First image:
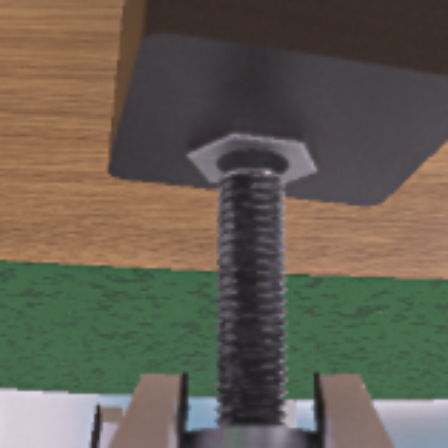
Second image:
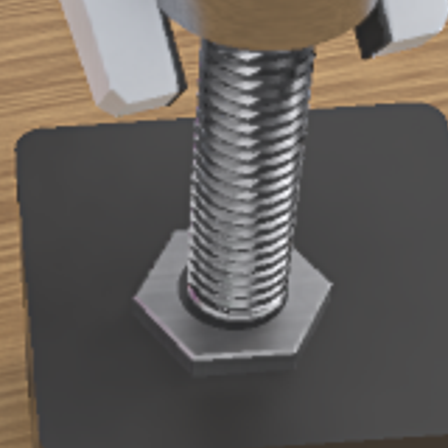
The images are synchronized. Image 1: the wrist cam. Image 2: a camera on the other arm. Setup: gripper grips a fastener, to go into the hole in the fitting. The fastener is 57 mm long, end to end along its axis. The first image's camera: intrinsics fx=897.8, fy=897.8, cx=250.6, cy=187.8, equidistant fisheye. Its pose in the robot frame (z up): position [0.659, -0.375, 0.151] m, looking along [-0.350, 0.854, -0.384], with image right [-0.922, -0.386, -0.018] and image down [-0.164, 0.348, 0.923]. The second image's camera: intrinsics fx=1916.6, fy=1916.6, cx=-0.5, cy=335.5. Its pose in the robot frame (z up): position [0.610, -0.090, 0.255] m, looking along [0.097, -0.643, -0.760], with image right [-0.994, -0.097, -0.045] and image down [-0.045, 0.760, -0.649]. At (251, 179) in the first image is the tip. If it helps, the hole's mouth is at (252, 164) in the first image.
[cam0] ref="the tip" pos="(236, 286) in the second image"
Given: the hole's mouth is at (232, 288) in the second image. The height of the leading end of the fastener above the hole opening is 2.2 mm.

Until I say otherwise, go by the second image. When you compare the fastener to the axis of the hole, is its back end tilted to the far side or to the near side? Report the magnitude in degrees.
Far side, 1°

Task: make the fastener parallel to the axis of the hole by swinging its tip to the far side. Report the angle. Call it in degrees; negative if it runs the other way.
1

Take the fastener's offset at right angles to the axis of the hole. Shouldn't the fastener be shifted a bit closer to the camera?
No

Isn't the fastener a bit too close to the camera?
Yes
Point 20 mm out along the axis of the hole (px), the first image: (250, 274)
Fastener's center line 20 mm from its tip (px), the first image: (251, 289)
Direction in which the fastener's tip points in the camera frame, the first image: [0.00, -0.92, 0.40]
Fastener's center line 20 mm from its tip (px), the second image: (247, 160)
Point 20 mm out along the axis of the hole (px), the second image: (241, 166)
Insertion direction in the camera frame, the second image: [0.04, 0.65, 0.76]
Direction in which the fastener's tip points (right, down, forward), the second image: [0.03, 0.66, 0.75]
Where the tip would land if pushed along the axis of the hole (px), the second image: (235, 298)
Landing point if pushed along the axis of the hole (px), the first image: (251, 168)

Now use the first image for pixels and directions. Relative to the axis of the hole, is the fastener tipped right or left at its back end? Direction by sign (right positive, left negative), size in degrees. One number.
1
